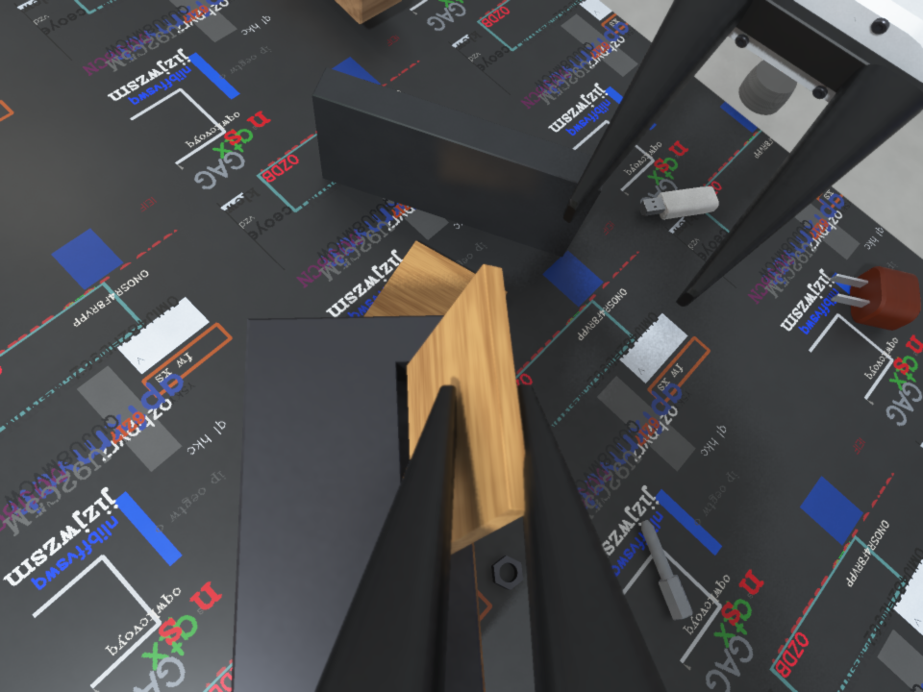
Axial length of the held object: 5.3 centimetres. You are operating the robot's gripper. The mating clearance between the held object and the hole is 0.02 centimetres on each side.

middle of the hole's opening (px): [408, 452]
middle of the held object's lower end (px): [417, 458]
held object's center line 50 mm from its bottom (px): [500, 380]
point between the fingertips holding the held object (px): [486, 401]
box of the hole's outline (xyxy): [395, 361, 422, 555]
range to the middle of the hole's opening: 18.8 cm
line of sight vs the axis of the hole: 11°
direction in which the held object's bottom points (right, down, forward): [-0.40, 0.47, 0.78]
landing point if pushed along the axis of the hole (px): [415, 465]
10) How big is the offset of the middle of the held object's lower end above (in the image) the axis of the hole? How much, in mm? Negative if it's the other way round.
-3.6
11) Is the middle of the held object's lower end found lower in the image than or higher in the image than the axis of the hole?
lower
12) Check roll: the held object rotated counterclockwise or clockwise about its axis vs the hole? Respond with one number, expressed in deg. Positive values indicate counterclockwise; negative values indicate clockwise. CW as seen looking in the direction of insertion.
-3
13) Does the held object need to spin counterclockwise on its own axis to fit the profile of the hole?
yes
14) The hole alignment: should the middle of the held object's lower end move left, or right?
left
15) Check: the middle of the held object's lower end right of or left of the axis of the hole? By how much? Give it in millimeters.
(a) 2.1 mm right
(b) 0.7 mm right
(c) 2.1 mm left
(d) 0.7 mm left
a
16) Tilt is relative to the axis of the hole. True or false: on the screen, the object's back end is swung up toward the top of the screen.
True
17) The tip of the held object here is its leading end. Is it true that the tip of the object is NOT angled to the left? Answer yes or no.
no
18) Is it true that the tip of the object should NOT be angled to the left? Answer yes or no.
yes
